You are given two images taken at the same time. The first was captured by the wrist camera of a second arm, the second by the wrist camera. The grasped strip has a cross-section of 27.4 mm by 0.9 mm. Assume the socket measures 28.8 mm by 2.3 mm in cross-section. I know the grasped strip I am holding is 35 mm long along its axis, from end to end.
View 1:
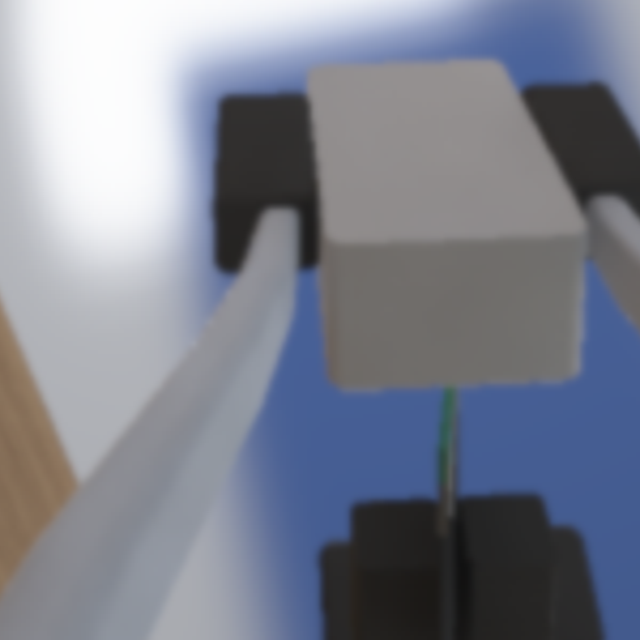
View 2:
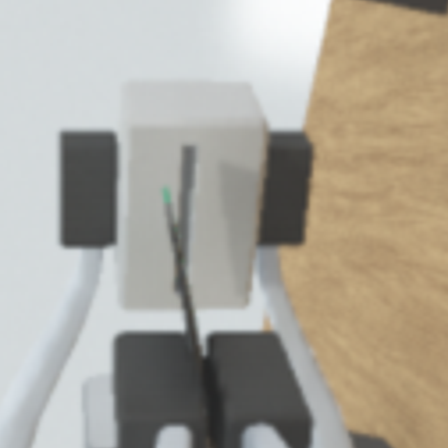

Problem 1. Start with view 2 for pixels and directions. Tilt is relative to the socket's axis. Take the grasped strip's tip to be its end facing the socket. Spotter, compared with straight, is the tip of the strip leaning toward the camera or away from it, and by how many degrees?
Toward the camera, 3°
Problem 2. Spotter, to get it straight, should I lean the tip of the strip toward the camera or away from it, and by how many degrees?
Away from the camera, 3°
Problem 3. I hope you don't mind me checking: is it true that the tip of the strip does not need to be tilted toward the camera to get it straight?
Yes
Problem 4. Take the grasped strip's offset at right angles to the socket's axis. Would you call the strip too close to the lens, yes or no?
Yes
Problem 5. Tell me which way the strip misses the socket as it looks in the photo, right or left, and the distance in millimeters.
Left, 2 millimeters
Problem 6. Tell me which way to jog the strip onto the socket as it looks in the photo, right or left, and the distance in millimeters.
Right, 2 millimeters
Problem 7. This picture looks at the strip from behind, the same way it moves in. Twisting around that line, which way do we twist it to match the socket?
Clockwise.
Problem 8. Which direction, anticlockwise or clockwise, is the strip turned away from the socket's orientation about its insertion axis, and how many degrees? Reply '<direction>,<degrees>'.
anticlockwise,13
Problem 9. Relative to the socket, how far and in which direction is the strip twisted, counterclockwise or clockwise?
It's twisted 13° counterclockwise.
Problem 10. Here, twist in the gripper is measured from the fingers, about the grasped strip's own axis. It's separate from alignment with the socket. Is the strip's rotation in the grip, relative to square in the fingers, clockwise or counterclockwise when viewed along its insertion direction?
Counterclockwise
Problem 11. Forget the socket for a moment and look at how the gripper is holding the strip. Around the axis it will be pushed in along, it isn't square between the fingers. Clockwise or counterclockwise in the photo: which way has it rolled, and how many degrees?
counterclockwise, 13 degrees
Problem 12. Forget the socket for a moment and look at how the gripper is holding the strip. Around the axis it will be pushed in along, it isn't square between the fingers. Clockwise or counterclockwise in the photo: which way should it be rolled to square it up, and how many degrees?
clockwise, 13 degrees
